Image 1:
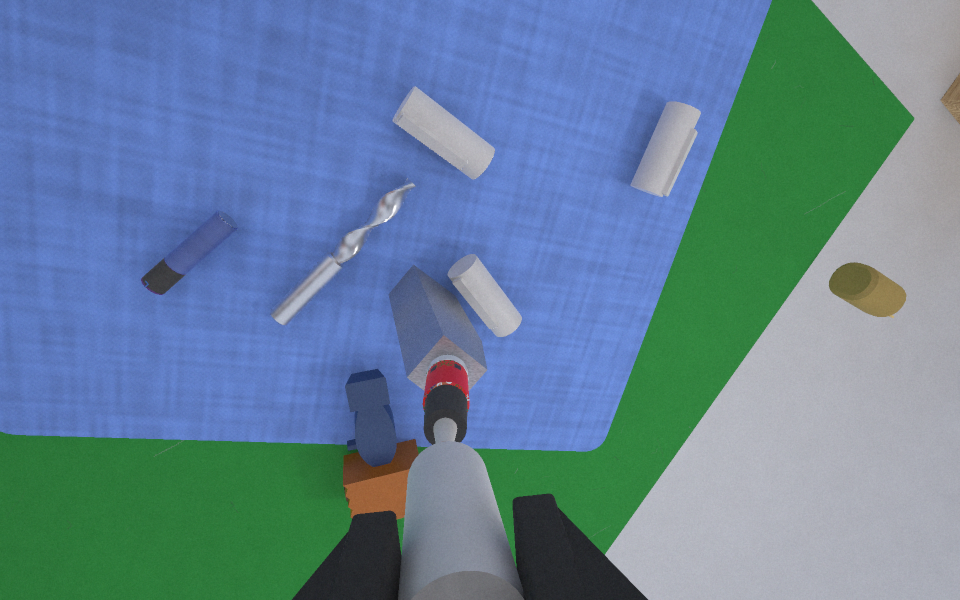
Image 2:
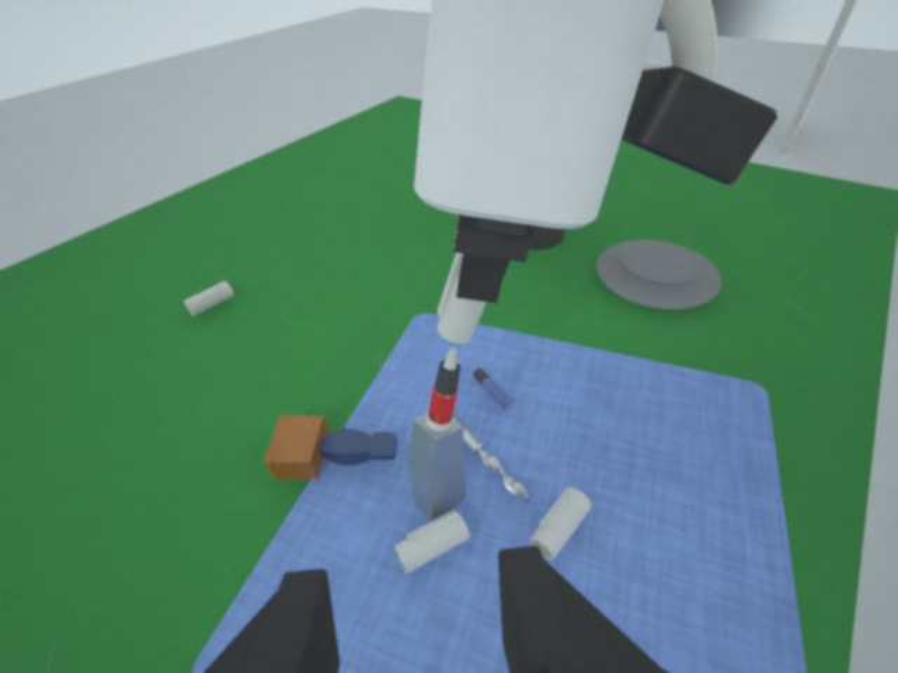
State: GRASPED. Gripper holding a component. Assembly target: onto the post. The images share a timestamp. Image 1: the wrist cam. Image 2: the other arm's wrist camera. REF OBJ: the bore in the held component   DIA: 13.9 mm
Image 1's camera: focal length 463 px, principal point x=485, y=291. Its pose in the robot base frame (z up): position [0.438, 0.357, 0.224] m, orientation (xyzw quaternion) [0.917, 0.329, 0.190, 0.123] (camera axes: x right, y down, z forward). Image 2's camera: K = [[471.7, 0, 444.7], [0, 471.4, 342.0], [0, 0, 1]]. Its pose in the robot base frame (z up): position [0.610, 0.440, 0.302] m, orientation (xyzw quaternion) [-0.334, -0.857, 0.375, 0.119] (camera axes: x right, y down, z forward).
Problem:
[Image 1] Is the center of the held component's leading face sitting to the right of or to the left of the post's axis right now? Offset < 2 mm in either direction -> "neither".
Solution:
neither
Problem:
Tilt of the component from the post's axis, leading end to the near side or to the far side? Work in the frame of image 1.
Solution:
far side
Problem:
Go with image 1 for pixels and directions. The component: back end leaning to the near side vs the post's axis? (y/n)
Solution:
yes
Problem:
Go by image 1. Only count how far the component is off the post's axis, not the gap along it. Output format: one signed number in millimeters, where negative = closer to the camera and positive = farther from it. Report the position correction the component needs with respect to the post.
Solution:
-1.1
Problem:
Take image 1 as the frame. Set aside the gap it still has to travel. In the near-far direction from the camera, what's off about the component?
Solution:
It's too far from the camera.
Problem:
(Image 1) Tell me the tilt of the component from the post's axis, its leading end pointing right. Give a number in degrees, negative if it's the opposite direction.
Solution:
-3
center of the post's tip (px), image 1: x=444, y=448
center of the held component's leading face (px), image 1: x=447, y=479
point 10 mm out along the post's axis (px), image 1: x=443, y=471
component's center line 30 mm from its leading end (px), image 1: x=457, y=567
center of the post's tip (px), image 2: x=453, y=350
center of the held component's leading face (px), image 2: x=454, y=332
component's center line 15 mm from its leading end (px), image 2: x=463, y=307
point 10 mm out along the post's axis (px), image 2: x=456, y=334
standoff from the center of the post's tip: 11.3 mm
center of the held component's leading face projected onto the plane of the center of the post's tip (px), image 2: x=450, y=351
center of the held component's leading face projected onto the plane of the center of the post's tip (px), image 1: x=448, y=452
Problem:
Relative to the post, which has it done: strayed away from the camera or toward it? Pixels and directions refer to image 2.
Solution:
toward
